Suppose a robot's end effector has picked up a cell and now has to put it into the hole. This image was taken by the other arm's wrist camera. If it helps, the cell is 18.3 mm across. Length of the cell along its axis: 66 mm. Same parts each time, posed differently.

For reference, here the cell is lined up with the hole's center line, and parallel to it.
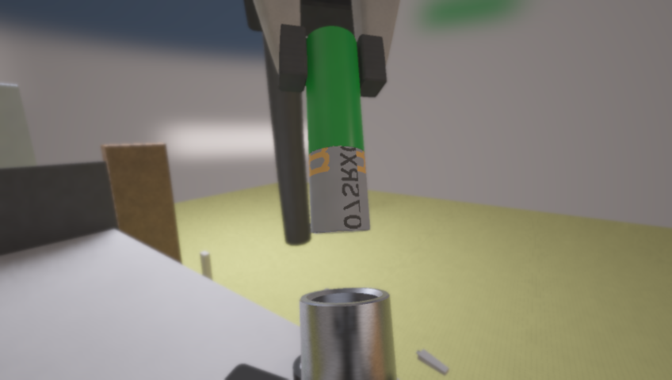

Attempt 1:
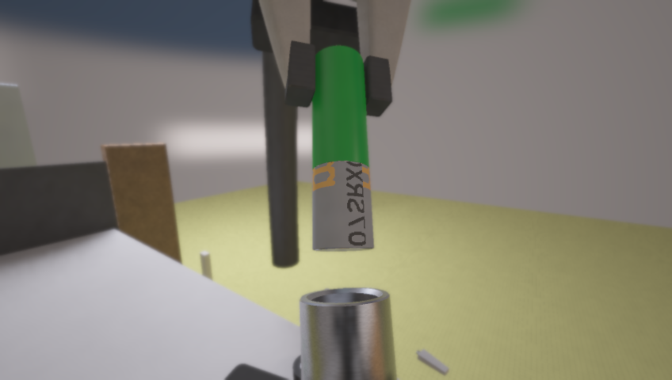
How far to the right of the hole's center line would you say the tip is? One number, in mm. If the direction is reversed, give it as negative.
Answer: 0.4
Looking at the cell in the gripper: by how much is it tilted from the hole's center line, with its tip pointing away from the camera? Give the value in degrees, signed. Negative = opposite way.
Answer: -5
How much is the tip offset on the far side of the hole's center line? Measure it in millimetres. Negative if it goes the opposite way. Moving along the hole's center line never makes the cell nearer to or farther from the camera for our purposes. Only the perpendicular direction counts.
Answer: -2.5

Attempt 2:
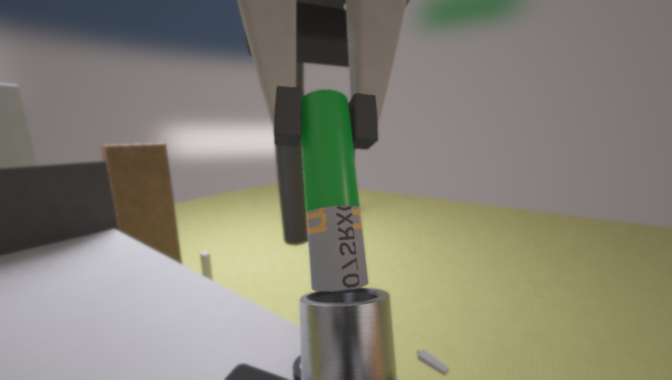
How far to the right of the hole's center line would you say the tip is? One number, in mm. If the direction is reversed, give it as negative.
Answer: -1.2
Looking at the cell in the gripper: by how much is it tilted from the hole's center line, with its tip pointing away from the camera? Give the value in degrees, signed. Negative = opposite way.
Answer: -2
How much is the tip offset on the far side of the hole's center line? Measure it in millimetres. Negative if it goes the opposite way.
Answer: 6.1

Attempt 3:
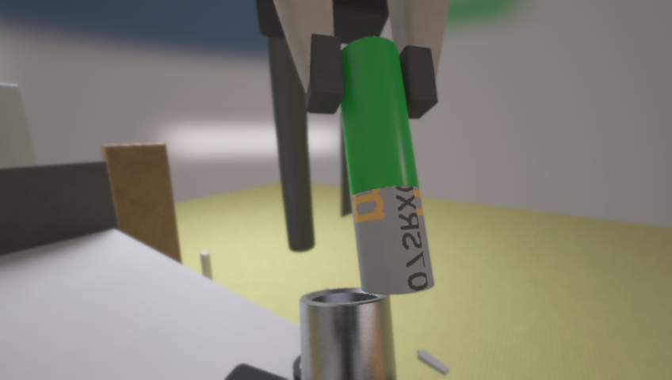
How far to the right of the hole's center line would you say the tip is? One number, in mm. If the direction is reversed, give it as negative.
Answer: 14.5
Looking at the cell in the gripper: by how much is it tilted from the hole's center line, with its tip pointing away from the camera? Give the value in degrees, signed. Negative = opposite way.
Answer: 1
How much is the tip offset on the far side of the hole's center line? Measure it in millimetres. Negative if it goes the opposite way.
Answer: -10.6
